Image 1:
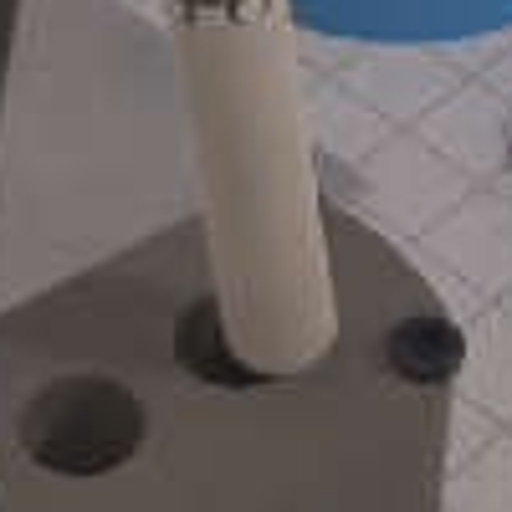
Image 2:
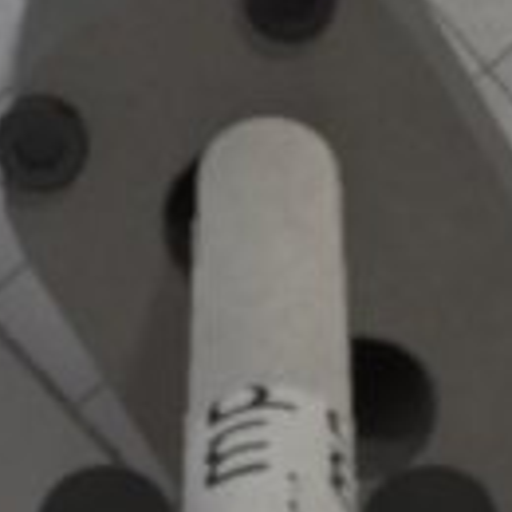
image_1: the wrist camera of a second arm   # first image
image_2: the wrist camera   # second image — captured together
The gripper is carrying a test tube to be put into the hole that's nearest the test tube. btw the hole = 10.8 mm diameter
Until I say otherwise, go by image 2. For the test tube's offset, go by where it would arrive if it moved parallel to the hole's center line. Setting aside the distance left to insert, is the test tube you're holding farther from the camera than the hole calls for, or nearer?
Nearer

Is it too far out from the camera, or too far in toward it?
Too far in toward the camera, 3.6 mm.

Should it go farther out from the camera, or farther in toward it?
Farther out from the camera, 3.6 mm.

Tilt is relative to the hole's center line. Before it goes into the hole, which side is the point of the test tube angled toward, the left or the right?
It's angled toward the right.

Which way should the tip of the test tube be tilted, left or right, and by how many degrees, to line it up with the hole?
Left, 2.5 degrees

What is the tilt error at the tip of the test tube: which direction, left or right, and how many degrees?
Right, 2.5°

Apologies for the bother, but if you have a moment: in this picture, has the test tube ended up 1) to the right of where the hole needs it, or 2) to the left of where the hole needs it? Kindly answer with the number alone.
1

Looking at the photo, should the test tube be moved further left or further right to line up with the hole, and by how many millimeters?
Further left, 2.2 mm

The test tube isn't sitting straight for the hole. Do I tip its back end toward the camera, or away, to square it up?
Toward

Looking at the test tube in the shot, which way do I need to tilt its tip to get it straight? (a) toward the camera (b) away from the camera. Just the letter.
b
